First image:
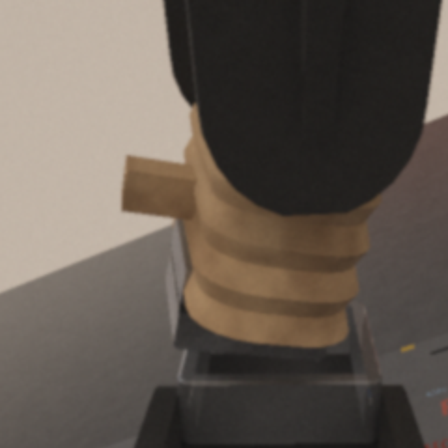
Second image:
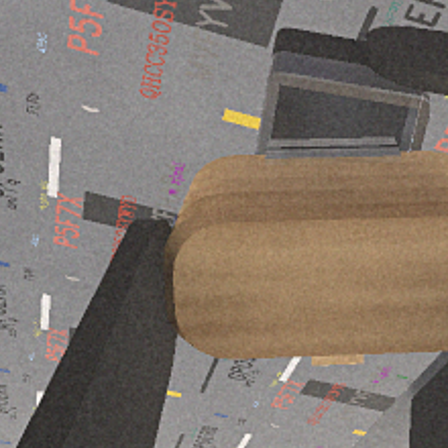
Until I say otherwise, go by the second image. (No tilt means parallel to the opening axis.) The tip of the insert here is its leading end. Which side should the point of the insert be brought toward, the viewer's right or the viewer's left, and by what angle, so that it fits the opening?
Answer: The viewer's right, 2°
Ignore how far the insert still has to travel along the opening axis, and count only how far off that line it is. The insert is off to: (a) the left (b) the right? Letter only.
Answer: a
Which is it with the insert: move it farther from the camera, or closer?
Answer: Move it closer to the camera, 6 mm.
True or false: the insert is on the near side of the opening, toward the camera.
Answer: False
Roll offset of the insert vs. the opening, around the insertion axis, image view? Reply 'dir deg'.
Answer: ccw 11
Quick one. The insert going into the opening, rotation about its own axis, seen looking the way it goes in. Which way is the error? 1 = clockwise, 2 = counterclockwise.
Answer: 2
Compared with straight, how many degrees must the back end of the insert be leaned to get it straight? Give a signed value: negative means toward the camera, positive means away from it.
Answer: +11°
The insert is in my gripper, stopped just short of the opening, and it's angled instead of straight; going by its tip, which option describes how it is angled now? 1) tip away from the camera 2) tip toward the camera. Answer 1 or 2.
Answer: 1
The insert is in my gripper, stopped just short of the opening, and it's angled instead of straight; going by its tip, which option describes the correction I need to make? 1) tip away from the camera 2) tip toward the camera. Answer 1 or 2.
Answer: 2
